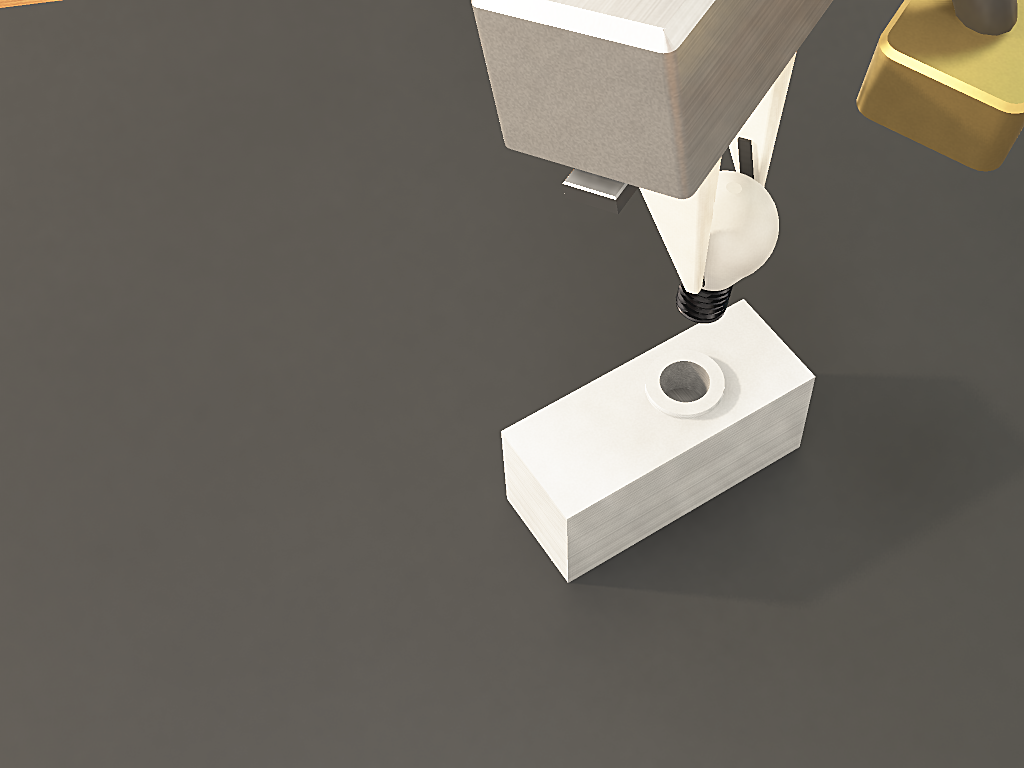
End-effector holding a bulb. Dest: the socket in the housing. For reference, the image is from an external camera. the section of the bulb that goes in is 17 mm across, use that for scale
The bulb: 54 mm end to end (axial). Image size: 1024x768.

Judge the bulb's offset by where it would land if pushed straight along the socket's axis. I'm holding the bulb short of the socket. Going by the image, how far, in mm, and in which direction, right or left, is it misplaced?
2.6 mm, right
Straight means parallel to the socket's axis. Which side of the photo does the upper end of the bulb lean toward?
The right.
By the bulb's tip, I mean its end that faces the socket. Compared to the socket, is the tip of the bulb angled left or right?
Left.
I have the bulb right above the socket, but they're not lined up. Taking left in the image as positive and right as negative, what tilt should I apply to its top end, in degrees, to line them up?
7°
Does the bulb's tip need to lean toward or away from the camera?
It needs to lean away from the camera.
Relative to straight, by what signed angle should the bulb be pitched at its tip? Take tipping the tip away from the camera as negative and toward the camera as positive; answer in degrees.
-3°
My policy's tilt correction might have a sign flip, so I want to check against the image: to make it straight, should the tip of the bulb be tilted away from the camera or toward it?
The tip should be tilted away from the camera.
